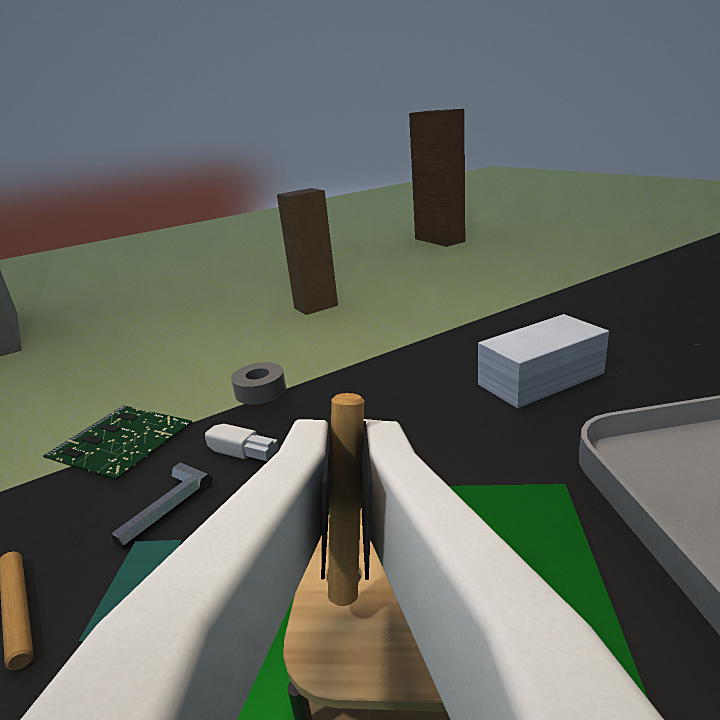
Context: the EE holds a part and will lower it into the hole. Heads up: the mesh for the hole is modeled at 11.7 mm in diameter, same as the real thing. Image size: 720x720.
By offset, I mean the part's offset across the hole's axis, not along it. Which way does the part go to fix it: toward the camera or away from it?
Away from the camera, 17 mm.
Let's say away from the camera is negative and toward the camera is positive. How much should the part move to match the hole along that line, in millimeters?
-17 mm
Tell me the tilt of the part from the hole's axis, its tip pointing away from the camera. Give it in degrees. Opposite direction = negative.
-12
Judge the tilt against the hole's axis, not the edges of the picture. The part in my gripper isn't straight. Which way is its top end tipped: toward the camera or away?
Away from the camera.
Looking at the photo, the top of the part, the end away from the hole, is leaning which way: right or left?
right
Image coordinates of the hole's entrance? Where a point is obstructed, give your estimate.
(344, 574)
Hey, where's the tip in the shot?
(342, 598)
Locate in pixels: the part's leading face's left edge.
(331, 598)
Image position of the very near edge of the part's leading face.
(344, 605)
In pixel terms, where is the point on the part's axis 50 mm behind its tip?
(346, 440)
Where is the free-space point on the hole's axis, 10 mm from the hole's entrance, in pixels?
(340, 551)
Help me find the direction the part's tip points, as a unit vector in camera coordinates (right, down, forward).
[-0.03, 0.98, 0.22]
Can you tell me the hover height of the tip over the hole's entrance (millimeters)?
9 mm
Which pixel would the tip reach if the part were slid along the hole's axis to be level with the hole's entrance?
(345, 618)
